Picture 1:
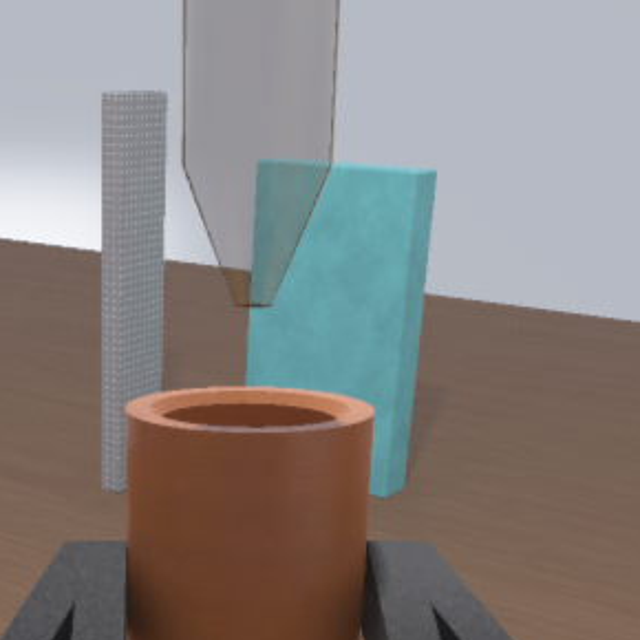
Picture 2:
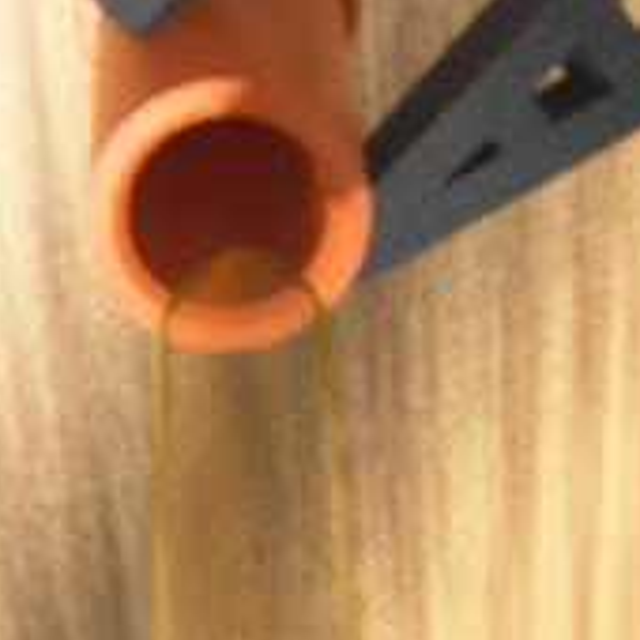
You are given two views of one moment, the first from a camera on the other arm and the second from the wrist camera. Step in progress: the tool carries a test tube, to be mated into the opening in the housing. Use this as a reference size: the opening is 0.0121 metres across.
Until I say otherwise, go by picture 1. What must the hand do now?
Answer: It's lined up and straight, so push it straight in.
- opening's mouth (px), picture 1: [249, 407]
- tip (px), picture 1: [252, 305]
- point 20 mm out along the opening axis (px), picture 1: [257, 83]
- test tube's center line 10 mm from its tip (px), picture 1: [257, 140]
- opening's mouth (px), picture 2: [227, 220]
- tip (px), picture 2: [240, 265]
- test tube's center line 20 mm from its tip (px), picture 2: [250, 453]
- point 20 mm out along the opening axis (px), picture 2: [234, 394]
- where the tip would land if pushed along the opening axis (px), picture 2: [238, 211]
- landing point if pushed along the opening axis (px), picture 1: [250, 410]
